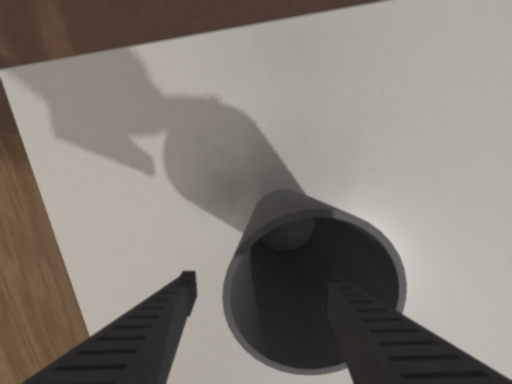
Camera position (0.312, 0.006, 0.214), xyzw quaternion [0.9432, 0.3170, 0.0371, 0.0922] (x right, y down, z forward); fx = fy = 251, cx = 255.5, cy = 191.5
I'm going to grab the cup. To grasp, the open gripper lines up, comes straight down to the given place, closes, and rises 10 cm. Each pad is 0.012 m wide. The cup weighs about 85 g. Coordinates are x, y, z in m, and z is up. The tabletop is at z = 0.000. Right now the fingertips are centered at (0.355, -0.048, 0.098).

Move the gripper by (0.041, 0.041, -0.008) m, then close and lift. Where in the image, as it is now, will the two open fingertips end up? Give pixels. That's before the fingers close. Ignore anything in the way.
(307, 260) and (419, 257)

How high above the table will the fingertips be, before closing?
0.090 m

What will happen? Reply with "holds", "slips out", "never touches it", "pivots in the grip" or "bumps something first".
holds

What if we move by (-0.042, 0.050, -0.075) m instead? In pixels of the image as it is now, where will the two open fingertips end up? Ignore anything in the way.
(210, 148) and (291, 146)

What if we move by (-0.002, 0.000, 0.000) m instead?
(193, 281) and (312, 277)
